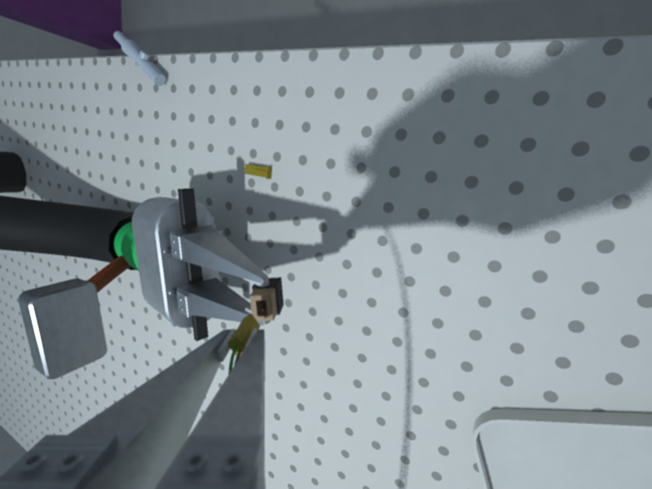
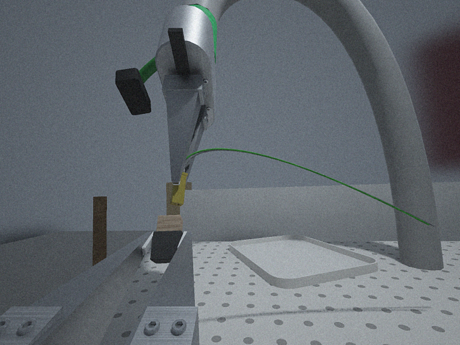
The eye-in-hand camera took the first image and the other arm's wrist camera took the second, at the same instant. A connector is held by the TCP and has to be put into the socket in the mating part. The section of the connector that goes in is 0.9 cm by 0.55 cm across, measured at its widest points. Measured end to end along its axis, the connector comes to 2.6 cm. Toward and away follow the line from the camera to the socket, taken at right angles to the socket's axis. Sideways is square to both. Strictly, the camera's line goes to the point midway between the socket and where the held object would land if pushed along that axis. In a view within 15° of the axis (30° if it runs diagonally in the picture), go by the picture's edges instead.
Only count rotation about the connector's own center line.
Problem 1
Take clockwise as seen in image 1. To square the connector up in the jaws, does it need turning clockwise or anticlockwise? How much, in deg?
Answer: Clockwise, 31.6°
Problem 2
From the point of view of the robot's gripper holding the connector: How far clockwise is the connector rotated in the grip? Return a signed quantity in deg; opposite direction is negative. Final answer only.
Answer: -31.6
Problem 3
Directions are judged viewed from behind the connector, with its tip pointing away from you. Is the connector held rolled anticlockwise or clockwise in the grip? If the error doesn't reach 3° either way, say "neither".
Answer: Anticlockwise
